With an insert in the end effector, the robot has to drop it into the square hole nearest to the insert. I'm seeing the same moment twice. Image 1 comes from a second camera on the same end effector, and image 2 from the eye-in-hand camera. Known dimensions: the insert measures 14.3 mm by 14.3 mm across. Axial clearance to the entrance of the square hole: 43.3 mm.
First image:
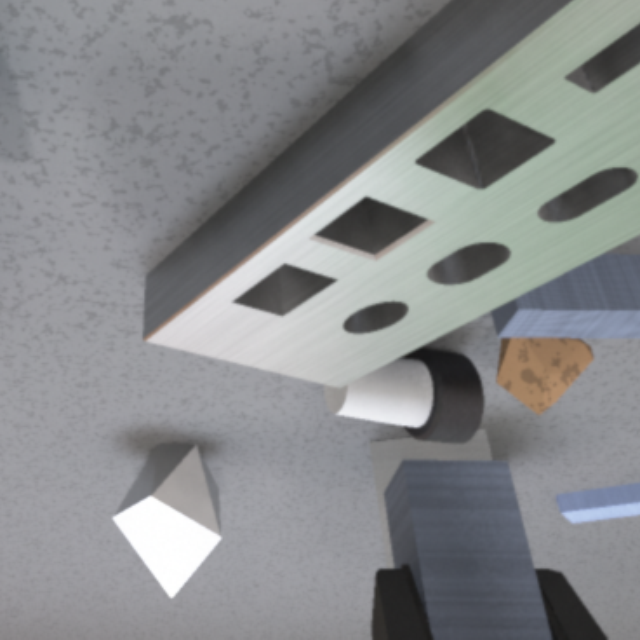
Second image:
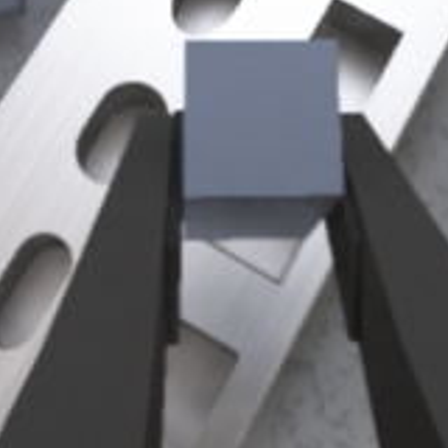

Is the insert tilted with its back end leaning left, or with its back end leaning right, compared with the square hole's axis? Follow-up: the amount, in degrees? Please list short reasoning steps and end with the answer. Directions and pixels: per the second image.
Tip at (244, 178)
30 mm back along its center line: (257, 132)
If it were straight, that would be at (252, 118)
The difference has a component of 5.0 px right
At about 10.26 px/mm, that's 5.0 / 10.26 = 0.5 mm
Its back end leans asin(0.5 / 30) = 1° that way, so its tip points left
Final answer: right, 1 degree
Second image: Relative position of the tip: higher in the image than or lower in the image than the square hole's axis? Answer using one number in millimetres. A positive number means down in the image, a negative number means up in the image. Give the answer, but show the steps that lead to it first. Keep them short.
Tip at (244, 178), square hole at (259, 211)
Gap along the axis ≈ 43.3 mm
Pushed straight in, it lands at (238, 233)
Its miss has a component of 22.6 px down in the image
Scale that way ≈ 6.67 px/mm
Offset = 22.6 / 6.67 = 3.4 mm
Final answer: 3.4
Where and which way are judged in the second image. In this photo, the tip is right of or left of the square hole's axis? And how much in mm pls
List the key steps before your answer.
Tip at (244, 178), square hole at (259, 211)
Gap along the axis ≈ 43.3 mm
Pushed straight in, it lands at (238, 233)
Its miss has a component of 21.3 px left
Scale that way ≈ 6.56 px/mm
Offset = 21.3 / 6.56 = 3.2 mm
Final answer: left, 3.2 mm
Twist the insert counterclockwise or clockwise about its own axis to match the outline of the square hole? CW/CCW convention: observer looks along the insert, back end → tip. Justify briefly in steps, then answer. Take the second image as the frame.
Across its tip, its midline runs from (185, 179) to (304, 177)
Matched to the square hole, that would run from (193, 148) to (297, 208)
So it's rolled about 31° counterclockwise
Final answer: clockwise
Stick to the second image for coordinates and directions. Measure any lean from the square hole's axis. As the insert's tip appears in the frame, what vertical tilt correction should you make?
Tip tilted down
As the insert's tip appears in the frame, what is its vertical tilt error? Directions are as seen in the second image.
Tip tilted up
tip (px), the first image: (442, 477)
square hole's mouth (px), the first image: (371, 230)
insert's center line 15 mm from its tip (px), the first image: (465, 598)
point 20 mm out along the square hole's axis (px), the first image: (388, 334)
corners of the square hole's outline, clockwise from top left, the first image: (313, 238), (366, 199), (430, 222), (375, 258)
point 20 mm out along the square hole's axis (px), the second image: (264, 186)
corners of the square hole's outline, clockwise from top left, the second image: (241, 145), (325, 192), (278, 279), (192, 229)
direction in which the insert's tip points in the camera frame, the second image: [-0.05, 0.34, 0.94]
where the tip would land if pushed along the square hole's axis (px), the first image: (392, 220)
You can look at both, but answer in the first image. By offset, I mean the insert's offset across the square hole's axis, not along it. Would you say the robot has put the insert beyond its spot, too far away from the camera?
No
